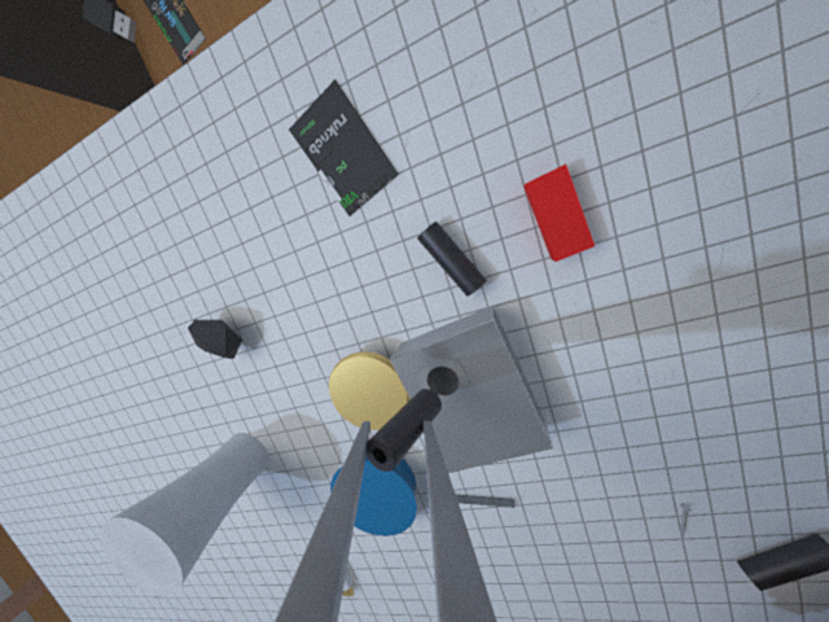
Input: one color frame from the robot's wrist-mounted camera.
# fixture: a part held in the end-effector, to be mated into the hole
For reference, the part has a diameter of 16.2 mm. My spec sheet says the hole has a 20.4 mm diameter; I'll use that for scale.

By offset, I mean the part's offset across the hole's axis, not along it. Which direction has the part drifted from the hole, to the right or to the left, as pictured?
It has drifted to the left.

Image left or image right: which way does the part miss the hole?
Image left

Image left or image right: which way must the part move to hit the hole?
Image right

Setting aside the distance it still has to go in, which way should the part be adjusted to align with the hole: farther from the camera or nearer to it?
Nearer

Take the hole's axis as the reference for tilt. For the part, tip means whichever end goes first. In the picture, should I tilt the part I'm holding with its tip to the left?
Yes

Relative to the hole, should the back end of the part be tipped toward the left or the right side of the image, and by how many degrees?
Toward the right side, 16 degrees
